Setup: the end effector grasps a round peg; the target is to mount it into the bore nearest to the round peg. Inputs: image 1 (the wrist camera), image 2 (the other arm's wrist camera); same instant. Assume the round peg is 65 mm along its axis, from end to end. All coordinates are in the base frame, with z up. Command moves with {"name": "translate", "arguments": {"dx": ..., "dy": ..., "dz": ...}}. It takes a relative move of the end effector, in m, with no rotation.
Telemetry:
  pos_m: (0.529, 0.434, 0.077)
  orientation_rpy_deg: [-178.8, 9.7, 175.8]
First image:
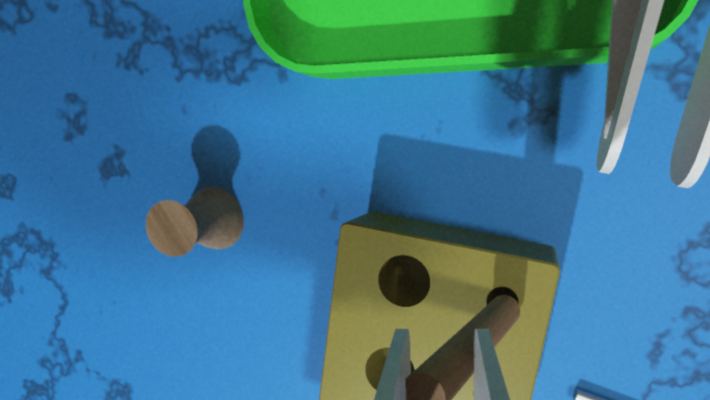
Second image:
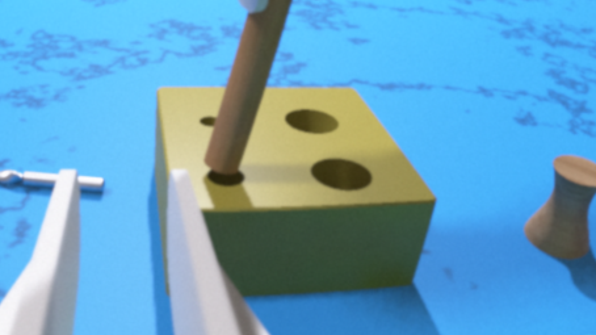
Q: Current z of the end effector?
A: 0.077
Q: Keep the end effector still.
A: {"name": "translate", "arguments": {"dx": 0.000, "dy": 0.000, "dz": 0.000}}
